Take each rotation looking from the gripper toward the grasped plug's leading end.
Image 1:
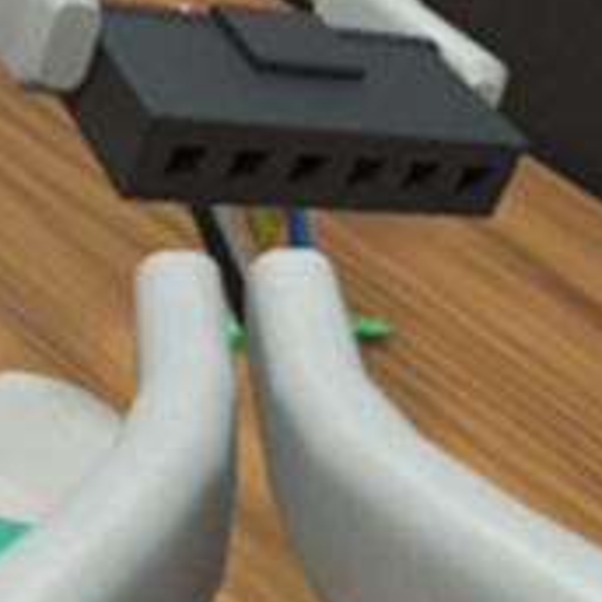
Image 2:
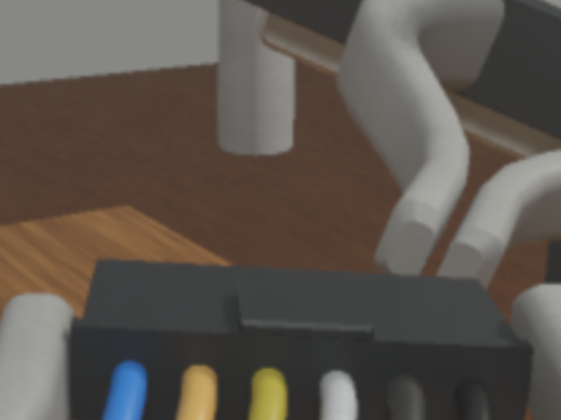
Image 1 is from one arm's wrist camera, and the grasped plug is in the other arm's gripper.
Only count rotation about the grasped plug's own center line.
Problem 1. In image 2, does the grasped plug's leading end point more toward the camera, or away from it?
Away

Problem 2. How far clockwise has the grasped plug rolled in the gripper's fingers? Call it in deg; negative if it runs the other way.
4
